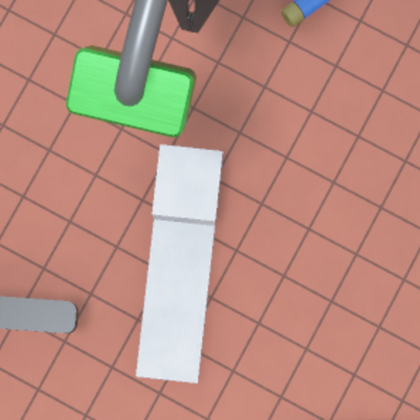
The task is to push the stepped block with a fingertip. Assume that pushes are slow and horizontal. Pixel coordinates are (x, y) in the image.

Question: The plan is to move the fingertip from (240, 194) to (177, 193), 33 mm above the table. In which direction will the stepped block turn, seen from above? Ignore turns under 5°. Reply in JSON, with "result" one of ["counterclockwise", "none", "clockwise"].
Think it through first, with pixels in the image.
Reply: In the image, it goes mostly left.
The center of mass is at (183, 233).
The push's line passes above the center of mass.
Pushing left, above the center of mass, turns it counterclockwise.
Answer: {"result": "counterclockwise"}
